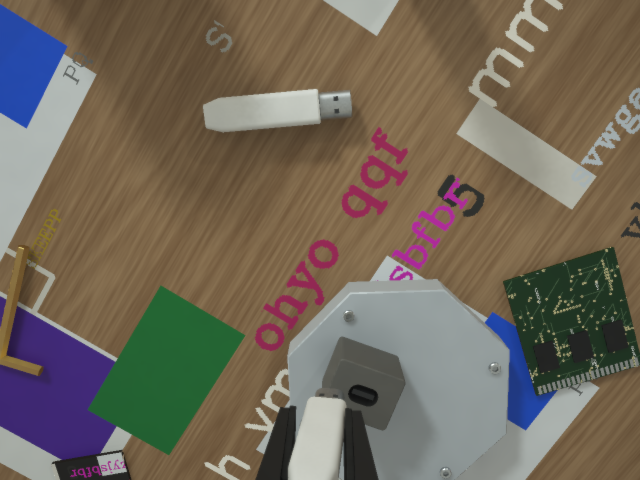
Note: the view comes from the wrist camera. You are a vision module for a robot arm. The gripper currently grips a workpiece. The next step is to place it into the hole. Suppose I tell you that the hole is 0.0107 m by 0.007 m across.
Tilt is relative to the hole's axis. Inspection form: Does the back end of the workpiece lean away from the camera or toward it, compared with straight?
The back end leans 3° toward the camera.
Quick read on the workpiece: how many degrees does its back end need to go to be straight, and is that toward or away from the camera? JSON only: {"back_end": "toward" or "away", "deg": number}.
{"back_end": "away", "deg": 3}
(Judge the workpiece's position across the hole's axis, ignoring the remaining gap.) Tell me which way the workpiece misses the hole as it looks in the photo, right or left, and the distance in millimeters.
Left, 11.4 millimeters
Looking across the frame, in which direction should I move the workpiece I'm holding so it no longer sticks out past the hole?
To the right.
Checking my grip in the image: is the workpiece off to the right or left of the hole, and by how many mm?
Left, 11.4 mm
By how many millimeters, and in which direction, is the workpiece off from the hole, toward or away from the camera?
5.1 mm toward the camera
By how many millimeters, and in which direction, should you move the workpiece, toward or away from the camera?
5.1 mm away from the camera
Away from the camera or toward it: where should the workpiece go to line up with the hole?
Away from it
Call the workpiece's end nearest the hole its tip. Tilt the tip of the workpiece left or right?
Left
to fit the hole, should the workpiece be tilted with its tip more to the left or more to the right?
left
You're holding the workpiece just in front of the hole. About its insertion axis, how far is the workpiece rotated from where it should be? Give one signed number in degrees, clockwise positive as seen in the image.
-18°
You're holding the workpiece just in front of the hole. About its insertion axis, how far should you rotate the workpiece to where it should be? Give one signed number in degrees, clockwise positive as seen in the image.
+18°
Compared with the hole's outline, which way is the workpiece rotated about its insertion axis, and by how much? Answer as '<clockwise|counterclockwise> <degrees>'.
counterclockwise 18
